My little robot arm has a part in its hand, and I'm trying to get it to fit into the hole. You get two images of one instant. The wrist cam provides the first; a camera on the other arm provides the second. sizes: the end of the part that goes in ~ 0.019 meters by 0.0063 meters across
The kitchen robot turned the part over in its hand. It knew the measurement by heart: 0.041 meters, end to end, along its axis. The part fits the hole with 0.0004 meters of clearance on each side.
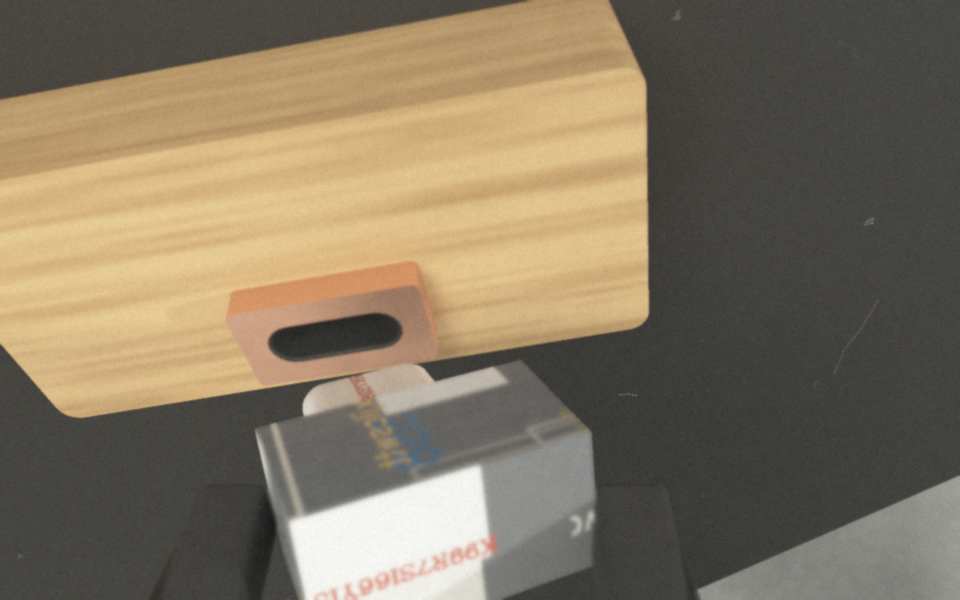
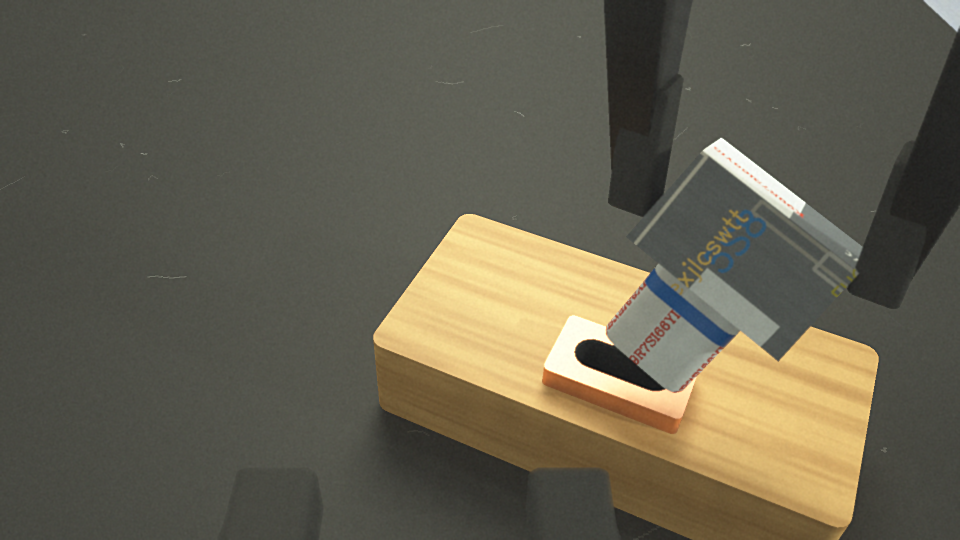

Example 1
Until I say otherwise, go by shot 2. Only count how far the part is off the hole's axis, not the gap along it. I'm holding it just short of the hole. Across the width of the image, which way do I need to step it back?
To the left.
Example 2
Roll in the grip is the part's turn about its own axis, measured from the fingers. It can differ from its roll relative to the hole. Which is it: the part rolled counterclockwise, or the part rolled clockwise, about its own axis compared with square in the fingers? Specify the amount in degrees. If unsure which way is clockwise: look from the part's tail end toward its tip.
6° counterclockwise
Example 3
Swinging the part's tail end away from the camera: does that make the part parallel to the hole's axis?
No
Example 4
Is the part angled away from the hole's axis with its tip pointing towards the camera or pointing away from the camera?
Towards
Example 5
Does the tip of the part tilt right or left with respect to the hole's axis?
Left
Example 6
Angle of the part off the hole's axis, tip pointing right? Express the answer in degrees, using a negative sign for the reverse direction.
-24
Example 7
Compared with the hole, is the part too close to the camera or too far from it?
Too close
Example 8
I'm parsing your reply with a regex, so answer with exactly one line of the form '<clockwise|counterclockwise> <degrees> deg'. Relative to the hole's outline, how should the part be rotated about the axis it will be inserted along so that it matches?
counterclockwise 9 deg
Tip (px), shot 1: [366, 392]
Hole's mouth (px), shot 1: [335, 338]
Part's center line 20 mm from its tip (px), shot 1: [403, 453]
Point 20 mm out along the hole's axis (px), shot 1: [326, 446]
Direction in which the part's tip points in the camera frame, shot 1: [-0.36, -0.28, 0.89]
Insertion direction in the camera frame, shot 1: [-0.07, -0.69, 0.72]
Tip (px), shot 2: [642, 360]
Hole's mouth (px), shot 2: [622, 364]
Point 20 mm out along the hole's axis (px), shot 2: [638, 298]
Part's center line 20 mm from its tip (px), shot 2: [707, 286]
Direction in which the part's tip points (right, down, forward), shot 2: [-0.50, 0.72, 0.48]
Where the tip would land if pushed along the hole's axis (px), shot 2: [635, 385]
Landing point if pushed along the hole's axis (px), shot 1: [367, 351]
